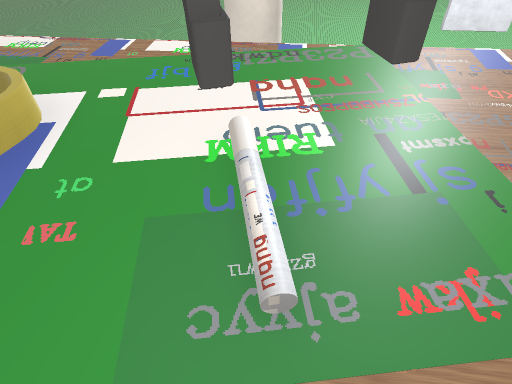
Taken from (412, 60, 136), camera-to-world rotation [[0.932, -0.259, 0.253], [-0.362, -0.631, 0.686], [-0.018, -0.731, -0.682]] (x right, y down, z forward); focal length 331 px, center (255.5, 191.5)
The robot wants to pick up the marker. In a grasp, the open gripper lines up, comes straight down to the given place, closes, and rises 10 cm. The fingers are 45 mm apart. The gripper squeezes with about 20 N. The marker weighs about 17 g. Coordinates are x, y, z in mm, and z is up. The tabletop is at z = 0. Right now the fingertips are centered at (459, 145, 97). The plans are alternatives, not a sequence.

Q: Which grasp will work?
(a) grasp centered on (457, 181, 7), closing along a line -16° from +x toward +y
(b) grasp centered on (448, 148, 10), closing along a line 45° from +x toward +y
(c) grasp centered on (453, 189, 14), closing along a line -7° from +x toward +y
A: (a)
